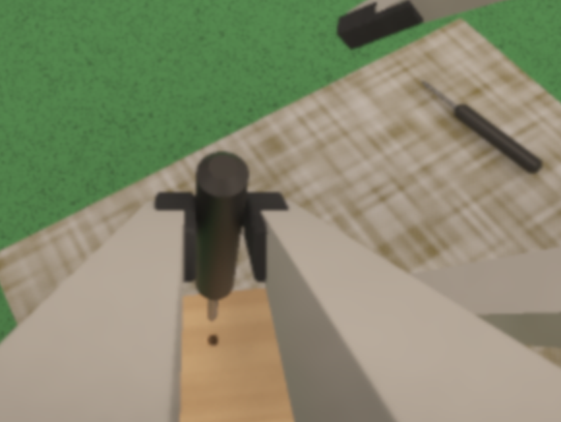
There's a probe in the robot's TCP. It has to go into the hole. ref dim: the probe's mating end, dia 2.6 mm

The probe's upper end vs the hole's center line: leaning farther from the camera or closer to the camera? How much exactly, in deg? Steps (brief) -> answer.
Tip at (211, 321)
50 mm back along its center line: (218, 228)
If it were straight, that would be at (206, 228)
The difference has a component of 0.4 px closer to the camera
At about 4.92 px/mm, that's 0.4 / 4.92 = 0.1 mm
Its upper end leans asin(0.1 / 50) = 0° that way
Answer: 0°
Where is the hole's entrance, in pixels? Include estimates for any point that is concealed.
(212, 339)
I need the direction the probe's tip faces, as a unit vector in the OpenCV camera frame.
[0.00, 0.56, 0.83]
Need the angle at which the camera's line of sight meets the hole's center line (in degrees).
17
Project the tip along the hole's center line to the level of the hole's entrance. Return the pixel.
(212, 339)
